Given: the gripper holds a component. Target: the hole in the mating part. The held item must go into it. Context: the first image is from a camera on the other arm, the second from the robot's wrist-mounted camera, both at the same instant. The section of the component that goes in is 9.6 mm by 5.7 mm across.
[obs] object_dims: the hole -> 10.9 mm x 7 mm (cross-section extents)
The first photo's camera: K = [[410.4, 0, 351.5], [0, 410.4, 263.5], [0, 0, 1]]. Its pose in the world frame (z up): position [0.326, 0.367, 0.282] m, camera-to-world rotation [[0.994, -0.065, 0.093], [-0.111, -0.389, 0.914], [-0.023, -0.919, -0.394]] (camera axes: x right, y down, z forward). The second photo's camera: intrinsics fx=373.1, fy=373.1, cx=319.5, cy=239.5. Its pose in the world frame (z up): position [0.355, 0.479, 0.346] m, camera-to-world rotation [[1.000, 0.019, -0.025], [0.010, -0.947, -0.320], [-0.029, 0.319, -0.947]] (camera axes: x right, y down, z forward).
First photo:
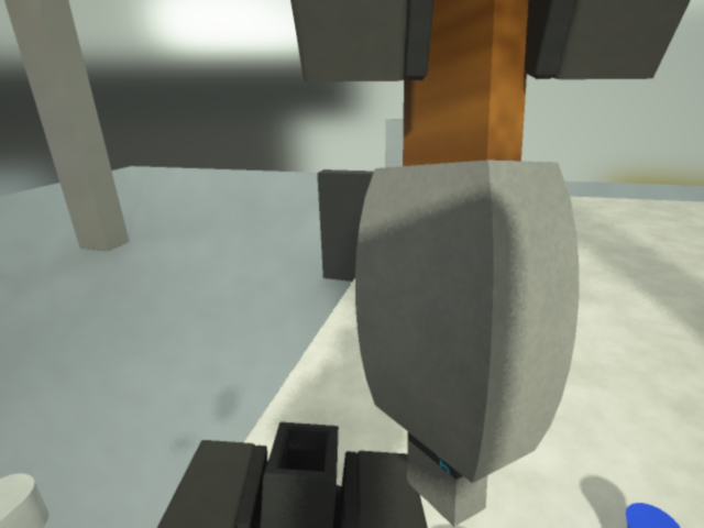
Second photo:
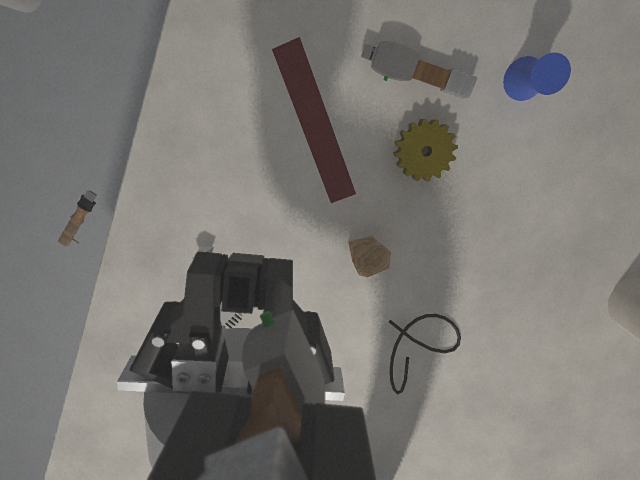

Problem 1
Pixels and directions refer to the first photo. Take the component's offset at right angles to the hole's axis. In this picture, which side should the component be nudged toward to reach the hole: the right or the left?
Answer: It should be nudged toward the left.
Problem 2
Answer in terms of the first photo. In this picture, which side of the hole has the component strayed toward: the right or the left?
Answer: It has strayed toward the right.
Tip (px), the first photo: [444, 496]
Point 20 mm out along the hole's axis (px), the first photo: [313, 332]
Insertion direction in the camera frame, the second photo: [-0.11, -0.10, 0.99]
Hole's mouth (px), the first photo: [305, 446]
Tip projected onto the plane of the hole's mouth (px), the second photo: [292, 328]
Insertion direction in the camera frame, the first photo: [-0.08, 0.98, 0.17]
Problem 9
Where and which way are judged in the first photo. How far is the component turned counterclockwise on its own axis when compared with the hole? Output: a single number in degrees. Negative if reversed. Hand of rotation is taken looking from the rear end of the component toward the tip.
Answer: 30
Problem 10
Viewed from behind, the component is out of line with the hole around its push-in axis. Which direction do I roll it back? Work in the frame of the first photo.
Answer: Clockwise
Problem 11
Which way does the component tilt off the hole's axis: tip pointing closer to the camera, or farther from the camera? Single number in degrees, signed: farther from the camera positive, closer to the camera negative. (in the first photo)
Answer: 2
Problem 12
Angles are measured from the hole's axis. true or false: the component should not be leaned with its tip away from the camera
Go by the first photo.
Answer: true
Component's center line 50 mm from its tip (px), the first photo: [458, 120]
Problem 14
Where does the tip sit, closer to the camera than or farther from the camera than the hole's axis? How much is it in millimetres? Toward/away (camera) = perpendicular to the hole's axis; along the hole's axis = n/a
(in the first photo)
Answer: Closer, 9.3 mm
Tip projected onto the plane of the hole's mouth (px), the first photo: [442, 508]
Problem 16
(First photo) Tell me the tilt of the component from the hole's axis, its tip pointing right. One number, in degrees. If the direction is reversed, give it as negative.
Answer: 5
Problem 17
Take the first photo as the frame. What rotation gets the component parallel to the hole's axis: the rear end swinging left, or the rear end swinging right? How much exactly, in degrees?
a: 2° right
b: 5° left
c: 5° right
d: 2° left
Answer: c
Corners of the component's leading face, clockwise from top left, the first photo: [408, 483], [436, 470], [483, 509], [453, 527]
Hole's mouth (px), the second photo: [238, 292]
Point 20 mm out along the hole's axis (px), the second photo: [230, 308]
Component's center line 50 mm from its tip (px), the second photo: [278, 408]
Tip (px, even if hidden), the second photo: [292, 330]
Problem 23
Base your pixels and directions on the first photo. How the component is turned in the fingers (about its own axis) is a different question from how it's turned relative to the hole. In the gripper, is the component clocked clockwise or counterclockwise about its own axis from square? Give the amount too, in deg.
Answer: Counterclockwise, 30°
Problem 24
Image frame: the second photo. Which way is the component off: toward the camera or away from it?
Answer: Away from the camera, 11.1 mm.
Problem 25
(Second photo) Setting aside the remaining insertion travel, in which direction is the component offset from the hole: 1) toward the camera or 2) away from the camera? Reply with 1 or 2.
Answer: 2
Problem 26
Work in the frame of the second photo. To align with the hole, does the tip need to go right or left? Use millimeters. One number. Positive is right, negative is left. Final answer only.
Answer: -20.9
